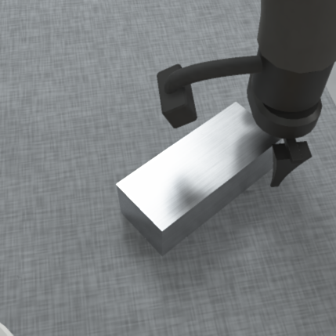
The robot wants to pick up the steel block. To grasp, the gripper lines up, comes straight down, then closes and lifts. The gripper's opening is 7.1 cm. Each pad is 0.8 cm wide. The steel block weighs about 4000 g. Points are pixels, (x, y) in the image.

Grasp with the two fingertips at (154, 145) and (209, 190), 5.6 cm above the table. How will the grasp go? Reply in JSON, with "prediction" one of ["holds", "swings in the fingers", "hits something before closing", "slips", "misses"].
{"prediction": "misses"}
